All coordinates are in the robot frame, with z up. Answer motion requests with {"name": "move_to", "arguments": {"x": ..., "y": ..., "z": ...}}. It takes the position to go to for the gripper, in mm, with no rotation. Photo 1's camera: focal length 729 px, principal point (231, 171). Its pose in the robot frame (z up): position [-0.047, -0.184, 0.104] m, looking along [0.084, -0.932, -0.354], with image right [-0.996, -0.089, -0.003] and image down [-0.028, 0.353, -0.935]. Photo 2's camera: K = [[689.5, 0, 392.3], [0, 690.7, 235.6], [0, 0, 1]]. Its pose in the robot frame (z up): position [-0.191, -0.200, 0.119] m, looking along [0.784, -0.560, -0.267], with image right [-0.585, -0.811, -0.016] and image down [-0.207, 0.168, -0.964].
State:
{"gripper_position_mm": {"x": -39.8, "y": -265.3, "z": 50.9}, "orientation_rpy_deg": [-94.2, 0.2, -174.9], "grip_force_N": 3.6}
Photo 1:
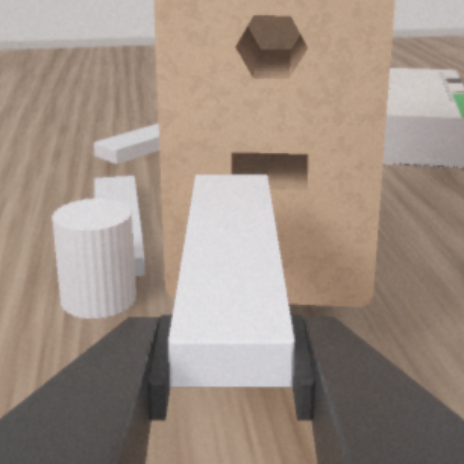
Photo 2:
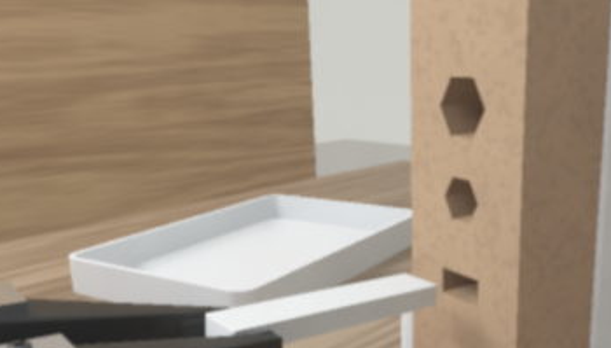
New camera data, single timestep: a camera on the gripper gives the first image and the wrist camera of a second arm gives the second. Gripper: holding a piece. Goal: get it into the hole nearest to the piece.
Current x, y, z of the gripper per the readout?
{"x": -39.8, "y": -265.3, "z": 50.9}

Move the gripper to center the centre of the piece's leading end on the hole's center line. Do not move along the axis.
{"name": "move_to", "arguments": {"x": -47.2, "y": -265.3, "z": 51.7}}
